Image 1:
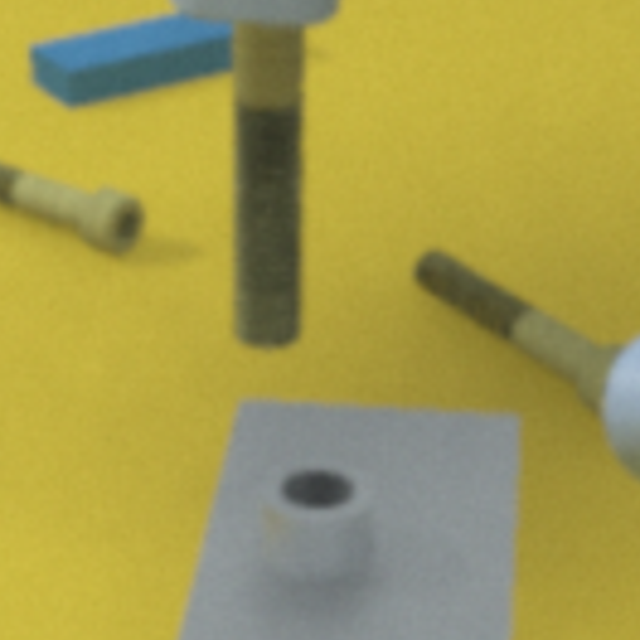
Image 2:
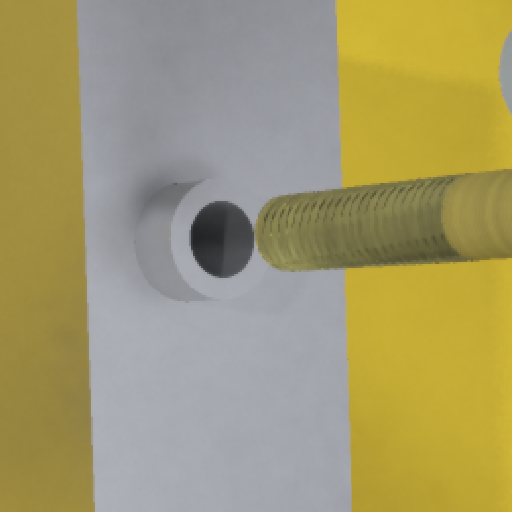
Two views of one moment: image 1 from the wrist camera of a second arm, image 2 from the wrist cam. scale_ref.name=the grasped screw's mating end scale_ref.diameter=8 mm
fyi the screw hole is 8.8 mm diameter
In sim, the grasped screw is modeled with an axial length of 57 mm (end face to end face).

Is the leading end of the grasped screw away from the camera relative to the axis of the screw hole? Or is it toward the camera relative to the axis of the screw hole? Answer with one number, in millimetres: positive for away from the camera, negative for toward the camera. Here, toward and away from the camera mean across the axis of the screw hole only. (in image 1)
0.2

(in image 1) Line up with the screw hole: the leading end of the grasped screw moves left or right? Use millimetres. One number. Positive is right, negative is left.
5.9

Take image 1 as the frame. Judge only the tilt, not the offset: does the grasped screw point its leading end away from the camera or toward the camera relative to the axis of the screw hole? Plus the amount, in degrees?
0 deg
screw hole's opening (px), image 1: (317, 489)
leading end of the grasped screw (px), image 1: (267, 335)
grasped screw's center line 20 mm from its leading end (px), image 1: (268, 175)
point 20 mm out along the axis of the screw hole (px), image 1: (319, 339)
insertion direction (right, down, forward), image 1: [0.03, 0.89, 0.45]
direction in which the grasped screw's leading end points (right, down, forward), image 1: [0.03, 0.89, 0.45]
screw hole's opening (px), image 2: (222, 239)
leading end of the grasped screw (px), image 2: (284, 233)
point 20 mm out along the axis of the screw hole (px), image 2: (328, 229)
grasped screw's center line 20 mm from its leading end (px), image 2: (408, 222)
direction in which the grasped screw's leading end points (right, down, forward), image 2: [-0.51, 0.00, 0.86]
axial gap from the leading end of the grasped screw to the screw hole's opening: 20.3 mm
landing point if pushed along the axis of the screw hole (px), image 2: (179, 242)
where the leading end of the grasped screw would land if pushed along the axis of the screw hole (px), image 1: (267, 487)

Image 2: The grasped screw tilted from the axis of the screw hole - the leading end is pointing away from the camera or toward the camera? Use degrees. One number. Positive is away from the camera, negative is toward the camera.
0

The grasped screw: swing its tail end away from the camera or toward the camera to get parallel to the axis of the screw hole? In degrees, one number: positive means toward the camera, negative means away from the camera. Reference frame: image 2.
0
